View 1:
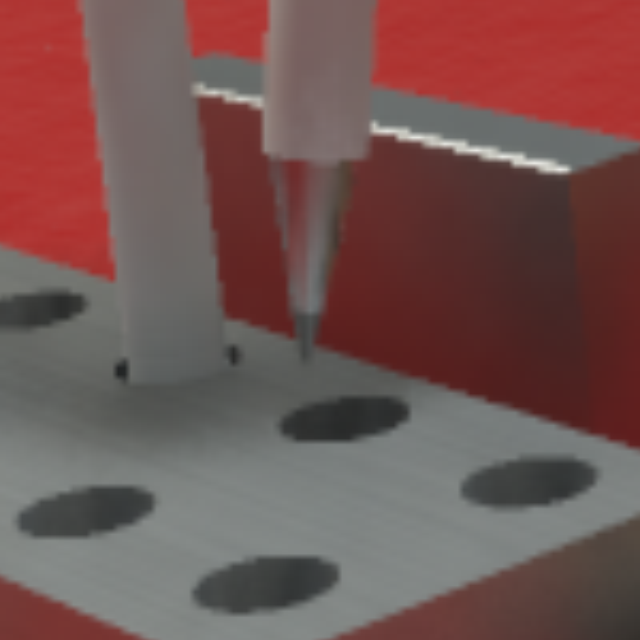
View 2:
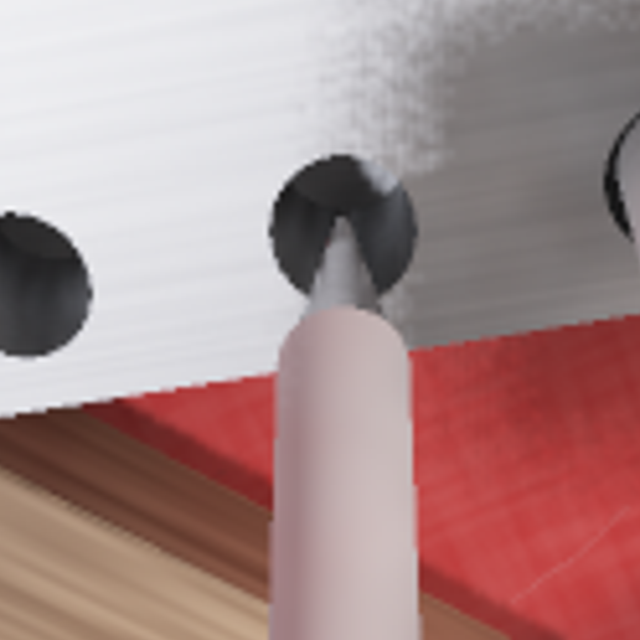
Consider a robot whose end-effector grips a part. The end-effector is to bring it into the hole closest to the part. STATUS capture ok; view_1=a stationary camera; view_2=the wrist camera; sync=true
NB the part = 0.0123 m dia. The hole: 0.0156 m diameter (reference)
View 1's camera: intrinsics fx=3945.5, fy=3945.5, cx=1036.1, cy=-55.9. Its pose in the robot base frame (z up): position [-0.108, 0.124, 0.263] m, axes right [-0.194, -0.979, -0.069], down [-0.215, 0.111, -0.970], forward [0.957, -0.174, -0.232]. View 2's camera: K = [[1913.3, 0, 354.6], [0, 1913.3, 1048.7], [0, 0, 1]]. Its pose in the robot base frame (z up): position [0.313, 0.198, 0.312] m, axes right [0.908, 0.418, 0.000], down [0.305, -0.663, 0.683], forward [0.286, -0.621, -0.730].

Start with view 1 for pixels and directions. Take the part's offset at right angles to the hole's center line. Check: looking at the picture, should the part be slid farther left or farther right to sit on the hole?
Farther right
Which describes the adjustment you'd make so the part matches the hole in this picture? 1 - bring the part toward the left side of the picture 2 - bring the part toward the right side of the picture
2
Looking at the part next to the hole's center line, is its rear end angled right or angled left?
right
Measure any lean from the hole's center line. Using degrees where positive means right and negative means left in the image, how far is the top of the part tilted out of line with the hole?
9°
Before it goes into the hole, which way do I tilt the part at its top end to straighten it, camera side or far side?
Camera side
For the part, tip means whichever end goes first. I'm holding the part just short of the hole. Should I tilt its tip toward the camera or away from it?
Away from the camera.
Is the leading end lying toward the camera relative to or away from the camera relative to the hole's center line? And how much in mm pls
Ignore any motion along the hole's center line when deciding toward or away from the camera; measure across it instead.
1.6 mm toward
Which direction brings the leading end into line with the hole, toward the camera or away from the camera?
away
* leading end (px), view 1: (305, 360)
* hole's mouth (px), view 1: (344, 419)
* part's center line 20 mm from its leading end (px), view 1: (313, 193)
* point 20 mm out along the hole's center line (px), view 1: (325, 258)
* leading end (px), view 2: (342, 222)
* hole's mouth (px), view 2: (343, 232)
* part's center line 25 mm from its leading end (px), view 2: (343, 367)
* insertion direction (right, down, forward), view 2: [0.00, -0.68, 0.73]
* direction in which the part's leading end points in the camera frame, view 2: [-0.01, -0.80, 0.60]
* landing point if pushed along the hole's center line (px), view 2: (343, 192)
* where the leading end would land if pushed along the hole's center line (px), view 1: (313, 428)
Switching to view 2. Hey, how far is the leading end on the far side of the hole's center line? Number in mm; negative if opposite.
-4.1
